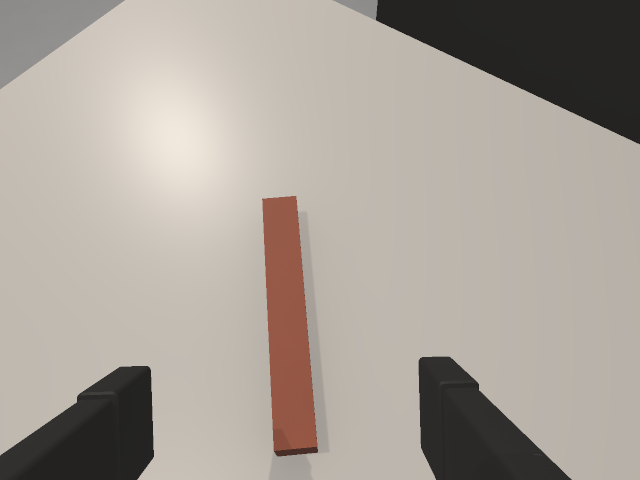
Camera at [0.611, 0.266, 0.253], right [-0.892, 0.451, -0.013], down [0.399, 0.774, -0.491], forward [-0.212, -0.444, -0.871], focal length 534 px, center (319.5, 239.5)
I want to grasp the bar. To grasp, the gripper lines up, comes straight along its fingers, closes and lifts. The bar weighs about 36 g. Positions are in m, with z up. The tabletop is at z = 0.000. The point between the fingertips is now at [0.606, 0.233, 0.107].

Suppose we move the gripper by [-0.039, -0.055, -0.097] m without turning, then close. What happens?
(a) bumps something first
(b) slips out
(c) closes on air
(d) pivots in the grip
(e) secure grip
e

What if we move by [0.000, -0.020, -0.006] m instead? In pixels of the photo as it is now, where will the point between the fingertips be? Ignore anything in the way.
[258, 349]

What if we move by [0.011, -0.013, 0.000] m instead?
[231, 383]
